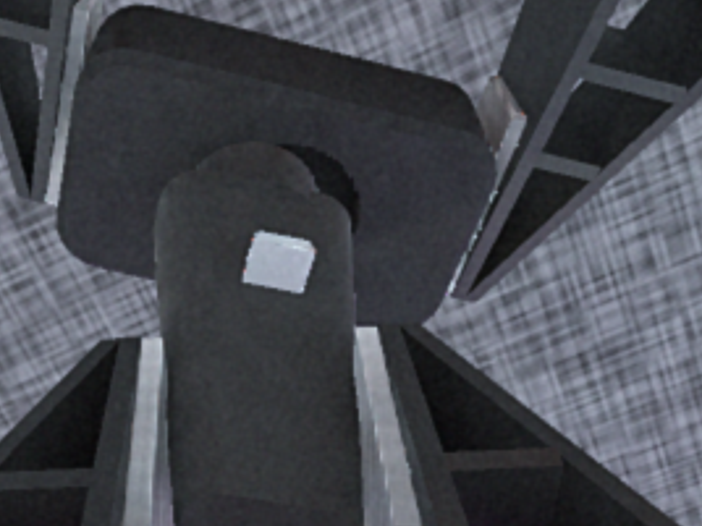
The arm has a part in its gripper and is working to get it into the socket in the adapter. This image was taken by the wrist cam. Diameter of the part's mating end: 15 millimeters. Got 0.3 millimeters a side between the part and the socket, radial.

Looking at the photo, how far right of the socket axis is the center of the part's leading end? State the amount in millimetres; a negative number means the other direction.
-4.0

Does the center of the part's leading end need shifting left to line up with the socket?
no
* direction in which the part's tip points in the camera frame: [0.01, -0.64, 0.77]
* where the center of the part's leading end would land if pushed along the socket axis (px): [250, 201]

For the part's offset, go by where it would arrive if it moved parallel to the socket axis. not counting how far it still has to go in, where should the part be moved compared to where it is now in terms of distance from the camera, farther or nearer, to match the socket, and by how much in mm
farther, 1.4 mm

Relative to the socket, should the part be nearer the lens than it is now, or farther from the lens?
Farther
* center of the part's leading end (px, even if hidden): [250, 203]
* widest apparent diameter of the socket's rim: 142 px
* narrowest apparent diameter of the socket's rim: 127 px
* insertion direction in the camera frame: [0.06, -0.63, 0.77]
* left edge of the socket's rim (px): [216, 213]
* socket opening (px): [286, 213]
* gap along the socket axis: 0.5 mm

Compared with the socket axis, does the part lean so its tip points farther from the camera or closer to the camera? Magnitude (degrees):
0°
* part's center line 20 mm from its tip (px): [255, 302]
